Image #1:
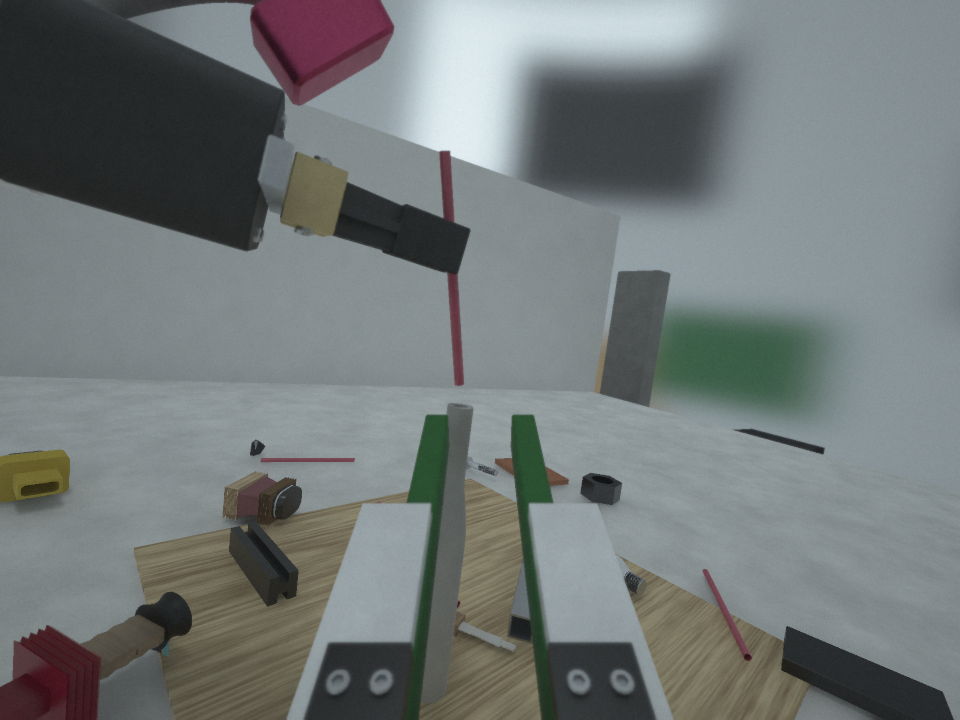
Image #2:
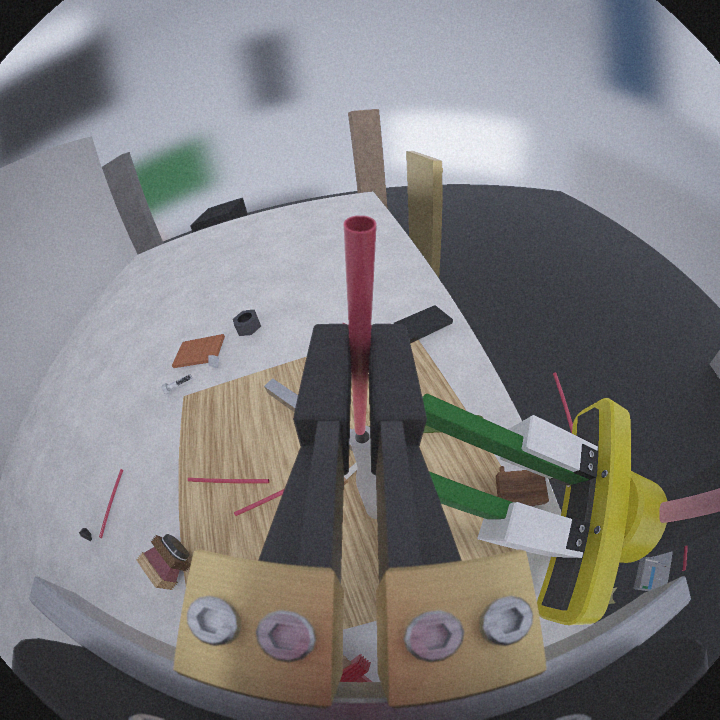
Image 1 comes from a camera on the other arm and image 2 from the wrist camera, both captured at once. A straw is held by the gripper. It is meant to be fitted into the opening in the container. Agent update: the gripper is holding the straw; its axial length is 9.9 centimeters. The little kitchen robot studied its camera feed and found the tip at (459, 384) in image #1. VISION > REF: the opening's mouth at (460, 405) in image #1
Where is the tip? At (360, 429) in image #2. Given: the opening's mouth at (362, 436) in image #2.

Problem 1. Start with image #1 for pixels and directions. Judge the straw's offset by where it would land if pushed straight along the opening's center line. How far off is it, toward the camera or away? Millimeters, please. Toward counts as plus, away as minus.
+0.8 mm
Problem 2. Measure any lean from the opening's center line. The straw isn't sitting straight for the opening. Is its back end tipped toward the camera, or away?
Toward
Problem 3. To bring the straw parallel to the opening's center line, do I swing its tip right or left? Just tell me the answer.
Left
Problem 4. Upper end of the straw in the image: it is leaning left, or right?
left
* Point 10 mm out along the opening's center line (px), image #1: (463, 384)
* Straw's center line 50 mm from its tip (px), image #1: (452, 274)
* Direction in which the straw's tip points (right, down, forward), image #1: [0.05, 0.96, 0.27]
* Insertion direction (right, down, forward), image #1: [-0.13, 0.99, 0.09]
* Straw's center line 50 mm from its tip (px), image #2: (360, 380)
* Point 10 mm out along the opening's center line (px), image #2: (360, 426)
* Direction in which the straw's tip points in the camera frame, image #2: [0.00, 0.49, 0.87]
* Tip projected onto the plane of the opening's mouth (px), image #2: (362, 440)
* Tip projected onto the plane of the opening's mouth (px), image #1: (456, 405)
